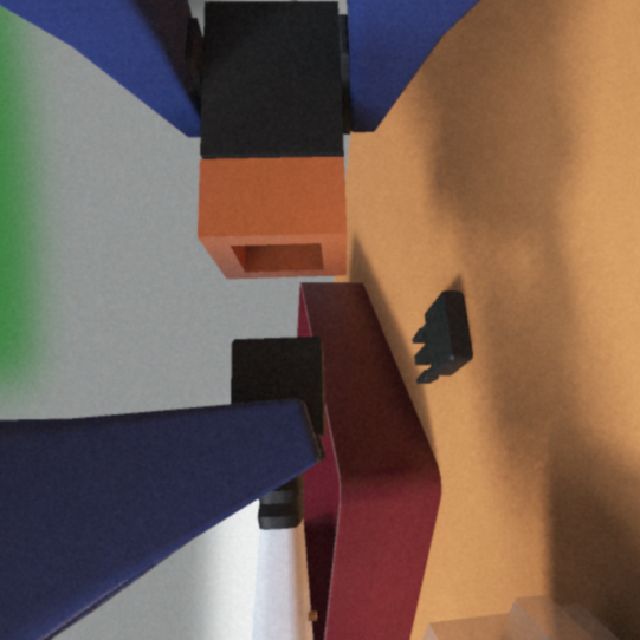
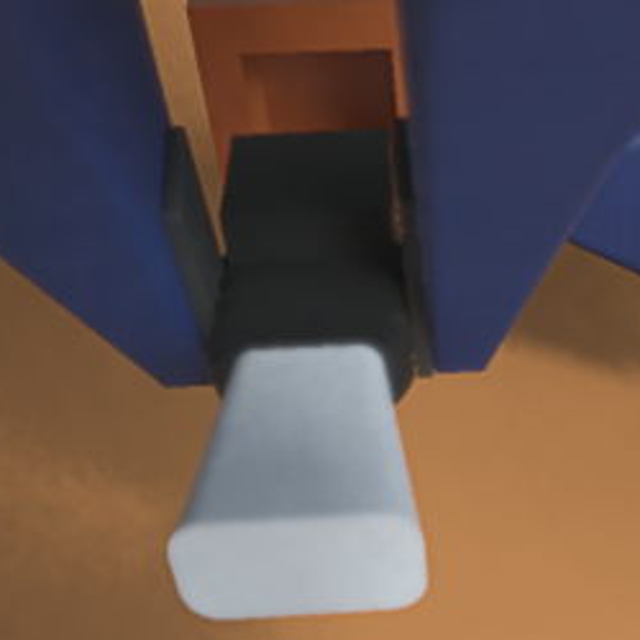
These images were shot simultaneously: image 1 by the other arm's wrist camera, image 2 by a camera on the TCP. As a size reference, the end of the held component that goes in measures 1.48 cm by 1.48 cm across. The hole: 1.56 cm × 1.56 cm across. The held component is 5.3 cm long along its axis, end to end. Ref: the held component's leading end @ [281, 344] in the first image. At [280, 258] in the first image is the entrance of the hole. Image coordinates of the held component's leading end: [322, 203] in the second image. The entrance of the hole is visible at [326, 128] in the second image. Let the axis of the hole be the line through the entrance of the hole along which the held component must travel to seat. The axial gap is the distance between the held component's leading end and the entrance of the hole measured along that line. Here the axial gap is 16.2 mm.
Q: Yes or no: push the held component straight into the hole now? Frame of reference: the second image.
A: Yes. It's lined up and straight, so guide it straight in.

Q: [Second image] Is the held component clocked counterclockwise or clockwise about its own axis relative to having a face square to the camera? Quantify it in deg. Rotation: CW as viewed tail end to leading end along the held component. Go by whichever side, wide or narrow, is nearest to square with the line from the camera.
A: 11° counterclockwise

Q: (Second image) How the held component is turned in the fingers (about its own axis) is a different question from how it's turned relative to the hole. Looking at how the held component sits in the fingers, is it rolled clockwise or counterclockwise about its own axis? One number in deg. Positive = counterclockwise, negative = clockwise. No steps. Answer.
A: 0

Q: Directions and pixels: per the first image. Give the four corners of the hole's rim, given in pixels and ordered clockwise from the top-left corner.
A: [230, 245], [321, 243], [324, 269], [245, 272]

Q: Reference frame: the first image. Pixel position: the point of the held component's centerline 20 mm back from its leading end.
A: [282, 460]

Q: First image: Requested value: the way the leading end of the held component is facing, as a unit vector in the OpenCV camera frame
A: [-0.04, -0.97, 0.24]

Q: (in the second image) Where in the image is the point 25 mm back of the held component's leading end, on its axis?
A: [313, 347]

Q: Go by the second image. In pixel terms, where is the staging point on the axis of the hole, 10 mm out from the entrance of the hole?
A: [323, 172]

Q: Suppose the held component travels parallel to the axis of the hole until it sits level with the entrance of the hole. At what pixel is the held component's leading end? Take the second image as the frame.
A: [326, 128]

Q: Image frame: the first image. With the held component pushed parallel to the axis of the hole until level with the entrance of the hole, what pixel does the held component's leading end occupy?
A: [280, 258]
